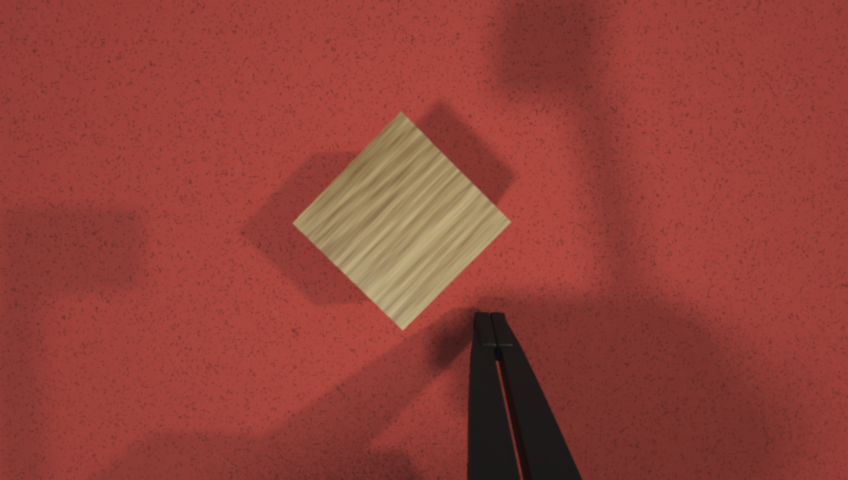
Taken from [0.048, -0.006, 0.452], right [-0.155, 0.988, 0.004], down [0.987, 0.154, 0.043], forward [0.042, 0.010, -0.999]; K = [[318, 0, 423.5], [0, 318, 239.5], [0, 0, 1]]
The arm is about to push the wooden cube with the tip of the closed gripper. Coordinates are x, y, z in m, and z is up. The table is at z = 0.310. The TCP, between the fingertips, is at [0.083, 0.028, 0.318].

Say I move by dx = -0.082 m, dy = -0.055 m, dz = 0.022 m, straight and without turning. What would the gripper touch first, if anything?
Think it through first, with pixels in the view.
Path of the gripper's tip: [488, 319] to [383, 82]
Height above the table: 0.008 m to 0.030 m
After 0.025 m, a finger hits the wooden cube at [452, 260].
Answer: The wooden cube

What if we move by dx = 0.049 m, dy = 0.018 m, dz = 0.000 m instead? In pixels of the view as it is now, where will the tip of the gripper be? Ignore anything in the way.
[509, 435]

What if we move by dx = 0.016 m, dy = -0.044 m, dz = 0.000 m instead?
[381, 340]
